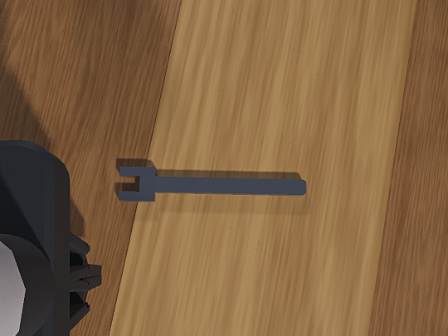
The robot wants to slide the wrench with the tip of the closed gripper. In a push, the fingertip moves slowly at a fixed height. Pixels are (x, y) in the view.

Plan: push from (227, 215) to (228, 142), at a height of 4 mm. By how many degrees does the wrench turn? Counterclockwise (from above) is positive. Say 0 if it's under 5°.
38

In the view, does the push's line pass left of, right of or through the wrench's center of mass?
Right of it

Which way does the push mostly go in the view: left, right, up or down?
up
